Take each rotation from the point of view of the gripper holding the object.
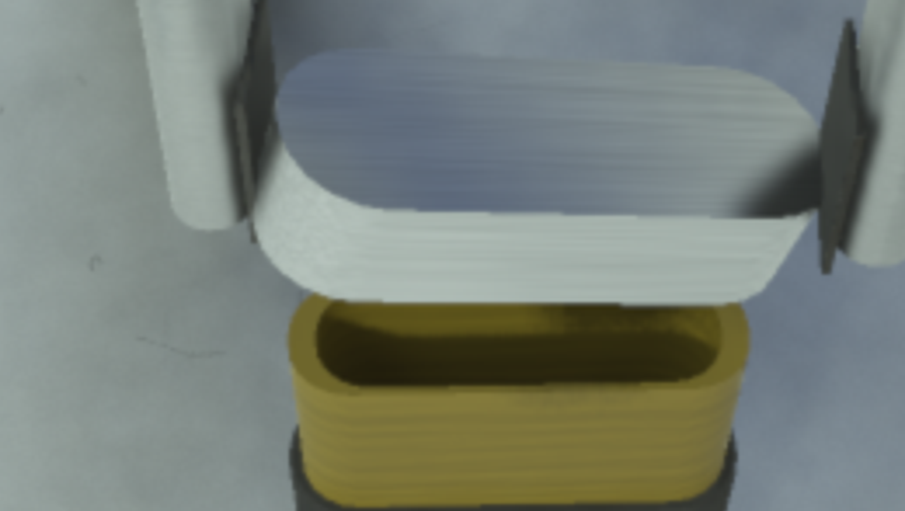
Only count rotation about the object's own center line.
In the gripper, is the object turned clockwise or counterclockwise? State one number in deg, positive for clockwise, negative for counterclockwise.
-15
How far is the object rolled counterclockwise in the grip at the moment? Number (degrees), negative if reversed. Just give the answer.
15
